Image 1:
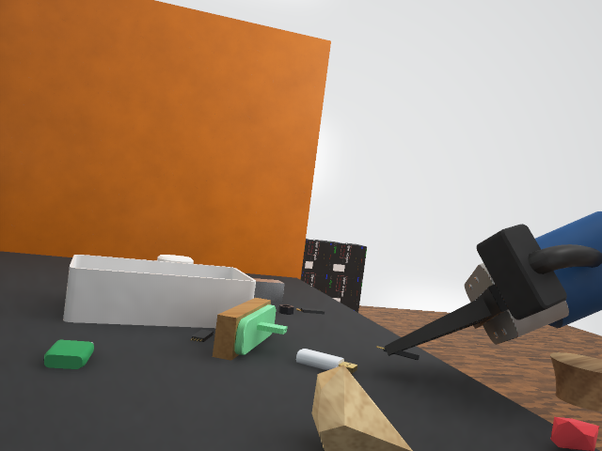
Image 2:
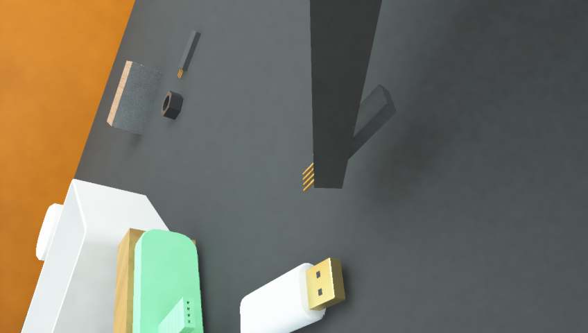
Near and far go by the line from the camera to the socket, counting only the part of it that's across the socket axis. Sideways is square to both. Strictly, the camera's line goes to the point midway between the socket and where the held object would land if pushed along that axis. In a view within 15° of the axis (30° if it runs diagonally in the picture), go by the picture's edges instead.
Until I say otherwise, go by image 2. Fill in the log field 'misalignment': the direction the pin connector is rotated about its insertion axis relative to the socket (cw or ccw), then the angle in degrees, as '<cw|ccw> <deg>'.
cw 16
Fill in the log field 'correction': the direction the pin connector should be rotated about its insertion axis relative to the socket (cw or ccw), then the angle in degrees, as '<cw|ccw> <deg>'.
ccw 16
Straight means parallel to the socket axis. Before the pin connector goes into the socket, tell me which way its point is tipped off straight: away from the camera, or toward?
Toward
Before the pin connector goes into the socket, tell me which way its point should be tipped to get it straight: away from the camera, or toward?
Away
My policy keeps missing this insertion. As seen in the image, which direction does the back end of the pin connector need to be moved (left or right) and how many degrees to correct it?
Left, 2 degrees
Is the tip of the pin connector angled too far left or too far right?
Too far left
